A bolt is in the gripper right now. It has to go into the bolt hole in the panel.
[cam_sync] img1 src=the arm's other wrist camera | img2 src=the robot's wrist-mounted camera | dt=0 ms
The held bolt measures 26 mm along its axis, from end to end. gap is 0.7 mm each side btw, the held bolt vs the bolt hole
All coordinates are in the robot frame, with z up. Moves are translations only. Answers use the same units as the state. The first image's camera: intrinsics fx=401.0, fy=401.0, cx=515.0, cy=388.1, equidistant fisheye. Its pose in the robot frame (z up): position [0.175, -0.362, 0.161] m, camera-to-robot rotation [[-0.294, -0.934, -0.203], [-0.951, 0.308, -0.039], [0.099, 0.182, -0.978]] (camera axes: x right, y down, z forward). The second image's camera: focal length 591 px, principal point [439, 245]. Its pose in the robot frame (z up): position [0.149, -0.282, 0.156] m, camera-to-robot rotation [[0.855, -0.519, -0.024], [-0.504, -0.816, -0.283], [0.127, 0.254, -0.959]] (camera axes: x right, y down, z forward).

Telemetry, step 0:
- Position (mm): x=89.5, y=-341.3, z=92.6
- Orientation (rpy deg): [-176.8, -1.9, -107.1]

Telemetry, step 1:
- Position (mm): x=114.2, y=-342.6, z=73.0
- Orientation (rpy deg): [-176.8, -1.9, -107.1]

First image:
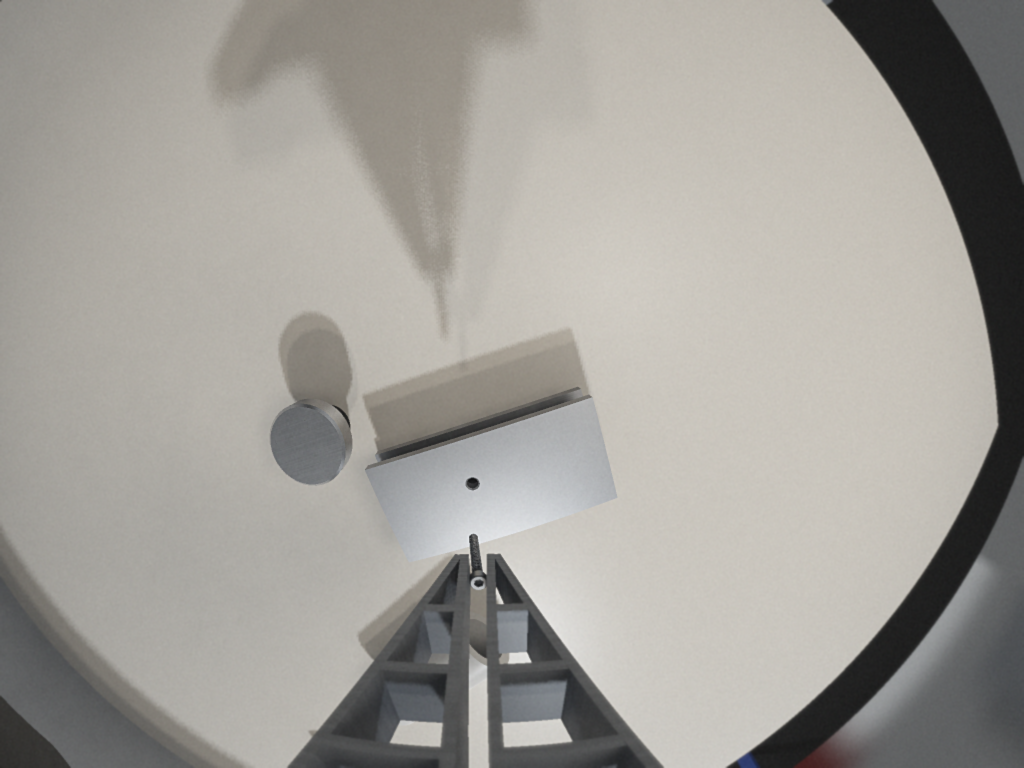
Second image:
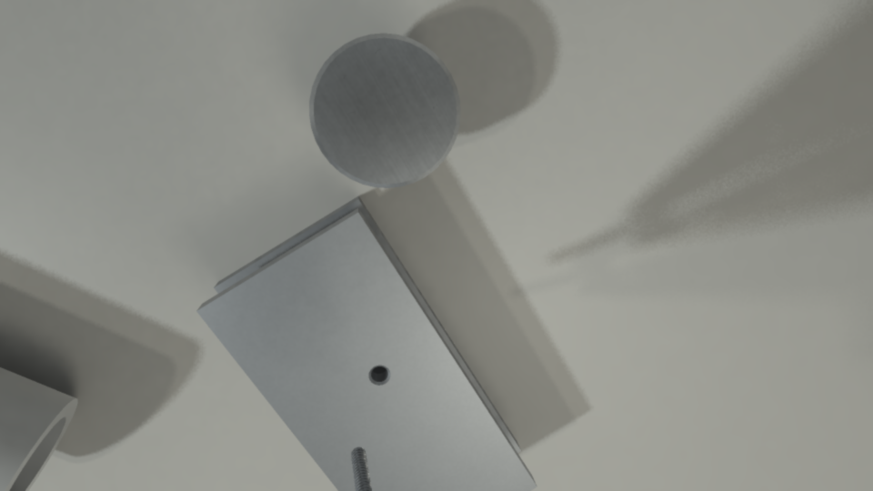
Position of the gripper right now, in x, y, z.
x=114.2, y=-342.6, z=73.0

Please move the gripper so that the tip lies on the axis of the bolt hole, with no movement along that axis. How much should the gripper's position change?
x=5.1, y=-1.5, z=0.0

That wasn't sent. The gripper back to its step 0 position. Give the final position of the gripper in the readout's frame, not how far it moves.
x=89.5, y=-341.3, z=92.6

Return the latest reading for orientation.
[-176.8, -1.9, -107.1]
